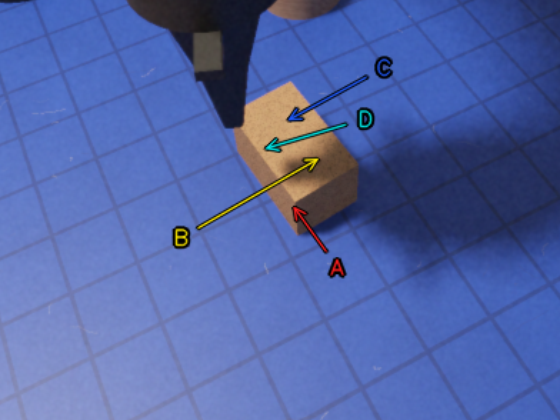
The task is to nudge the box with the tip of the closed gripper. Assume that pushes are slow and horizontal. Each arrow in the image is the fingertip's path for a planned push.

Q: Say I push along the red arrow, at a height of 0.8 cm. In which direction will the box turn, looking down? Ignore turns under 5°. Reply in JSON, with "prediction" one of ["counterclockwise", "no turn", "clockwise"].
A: {"prediction": "clockwise"}
